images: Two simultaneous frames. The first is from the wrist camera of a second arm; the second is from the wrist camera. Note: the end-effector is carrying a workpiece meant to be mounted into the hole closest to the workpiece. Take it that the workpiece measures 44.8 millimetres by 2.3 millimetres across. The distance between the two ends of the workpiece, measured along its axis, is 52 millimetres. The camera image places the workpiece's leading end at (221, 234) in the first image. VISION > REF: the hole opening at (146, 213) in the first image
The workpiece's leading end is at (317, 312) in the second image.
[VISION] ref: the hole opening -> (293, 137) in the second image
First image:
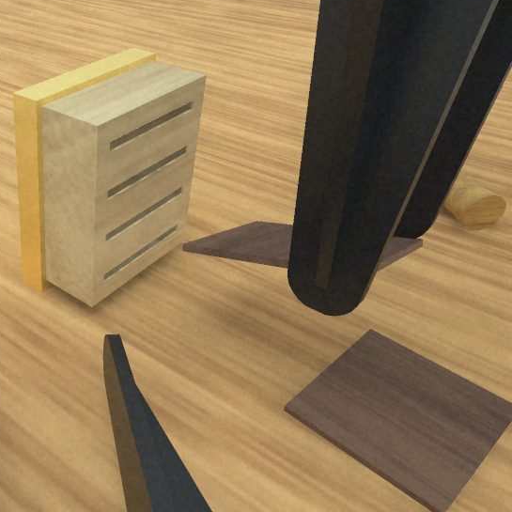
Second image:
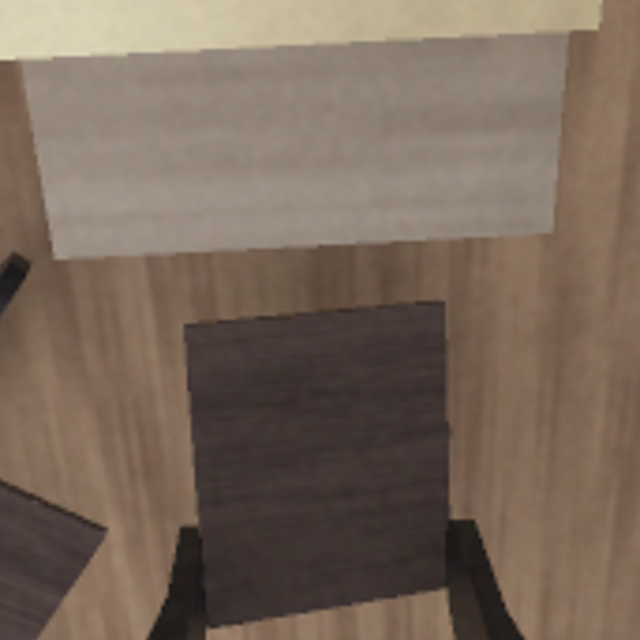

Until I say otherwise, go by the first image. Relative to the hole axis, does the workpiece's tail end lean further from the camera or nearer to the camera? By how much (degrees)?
nearer, 10°
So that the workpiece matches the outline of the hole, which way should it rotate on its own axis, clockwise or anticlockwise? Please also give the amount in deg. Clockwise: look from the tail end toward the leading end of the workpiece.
anticlockwise, 14°
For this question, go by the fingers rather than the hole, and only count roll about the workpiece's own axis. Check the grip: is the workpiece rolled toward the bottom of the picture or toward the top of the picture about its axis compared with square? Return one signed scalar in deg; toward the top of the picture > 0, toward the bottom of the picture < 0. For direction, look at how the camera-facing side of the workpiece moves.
15
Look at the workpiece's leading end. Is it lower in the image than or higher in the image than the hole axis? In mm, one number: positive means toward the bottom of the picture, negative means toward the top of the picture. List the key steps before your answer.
Leading end at (221, 234), hole at (146, 213)
Gap along the axis ≈ 28.8 mm
Pushed straight in, it lands at (151, 204)
Its miss has a component of 9.6 px toward the top of the picture
Scale that way ≈ 2.77 px/mm
Offset = 9.6 / 2.77 = 3.5 mm
Final answer: -3.5
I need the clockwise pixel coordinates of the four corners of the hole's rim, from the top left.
(106, 235), (182, 187), (181, 193), (106, 242)
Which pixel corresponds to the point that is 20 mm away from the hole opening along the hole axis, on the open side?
(193, 234)
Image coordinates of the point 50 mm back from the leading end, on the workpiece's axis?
(386, 257)
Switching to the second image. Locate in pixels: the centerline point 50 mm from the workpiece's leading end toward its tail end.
(331, 594)
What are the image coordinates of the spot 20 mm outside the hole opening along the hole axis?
(299, 258)
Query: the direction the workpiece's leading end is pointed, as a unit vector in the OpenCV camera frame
[-0.05, -0.98, -0.20]
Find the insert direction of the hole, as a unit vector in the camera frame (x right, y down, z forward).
[-0.04, -0.88, -0.48]
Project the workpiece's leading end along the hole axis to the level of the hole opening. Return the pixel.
(311, 141)
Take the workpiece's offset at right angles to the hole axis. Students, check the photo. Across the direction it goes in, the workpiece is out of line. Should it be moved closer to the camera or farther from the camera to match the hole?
Farther
